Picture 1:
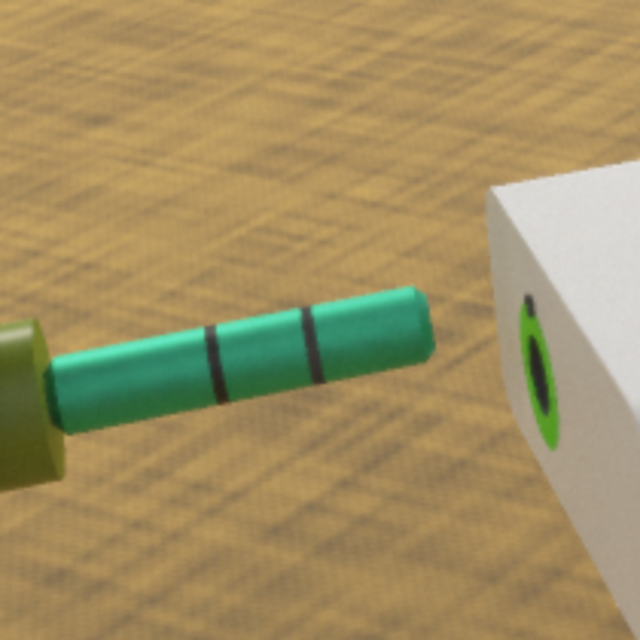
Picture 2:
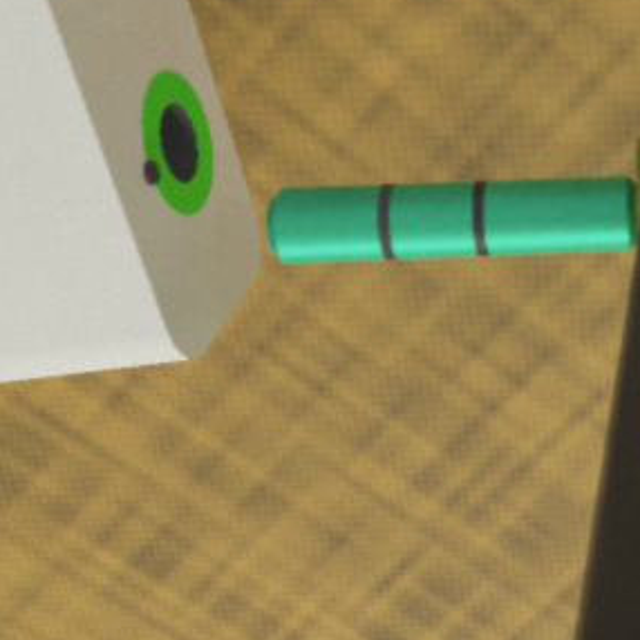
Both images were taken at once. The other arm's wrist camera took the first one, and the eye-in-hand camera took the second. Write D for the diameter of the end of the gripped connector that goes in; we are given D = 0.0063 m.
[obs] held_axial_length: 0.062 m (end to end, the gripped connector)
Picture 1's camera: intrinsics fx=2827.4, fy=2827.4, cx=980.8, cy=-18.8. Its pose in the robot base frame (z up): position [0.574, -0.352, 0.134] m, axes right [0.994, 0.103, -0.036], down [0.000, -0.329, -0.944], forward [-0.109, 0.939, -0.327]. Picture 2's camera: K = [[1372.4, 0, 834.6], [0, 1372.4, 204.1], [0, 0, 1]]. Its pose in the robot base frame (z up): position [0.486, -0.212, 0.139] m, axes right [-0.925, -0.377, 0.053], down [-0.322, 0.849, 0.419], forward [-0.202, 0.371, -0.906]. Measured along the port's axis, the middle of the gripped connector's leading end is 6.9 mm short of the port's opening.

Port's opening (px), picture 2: (179, 143)
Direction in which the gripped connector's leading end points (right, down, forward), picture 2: [-0.99, 0.04, -0.10]
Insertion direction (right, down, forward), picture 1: [0.92, -0.16, 0.35]

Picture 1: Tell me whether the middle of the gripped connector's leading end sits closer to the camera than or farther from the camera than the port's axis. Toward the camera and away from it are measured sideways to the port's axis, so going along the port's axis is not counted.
Farther

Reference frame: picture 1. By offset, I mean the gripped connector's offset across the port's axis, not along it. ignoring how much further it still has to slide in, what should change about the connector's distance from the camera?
make it closer
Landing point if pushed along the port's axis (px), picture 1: (514, 305)
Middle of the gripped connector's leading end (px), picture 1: (431, 321)
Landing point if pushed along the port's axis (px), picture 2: (190, 236)
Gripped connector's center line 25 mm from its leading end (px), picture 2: (580, 214)
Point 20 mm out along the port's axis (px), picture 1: (287, 428)
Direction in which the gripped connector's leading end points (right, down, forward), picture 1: [0.96, -0.17, 0.23]

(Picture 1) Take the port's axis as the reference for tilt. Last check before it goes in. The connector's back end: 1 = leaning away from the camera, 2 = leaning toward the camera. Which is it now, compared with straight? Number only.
1
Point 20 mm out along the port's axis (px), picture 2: (420, 114)
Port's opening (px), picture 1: (539, 375)
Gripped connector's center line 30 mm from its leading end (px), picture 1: (49, 398)
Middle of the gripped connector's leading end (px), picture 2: (274, 226)
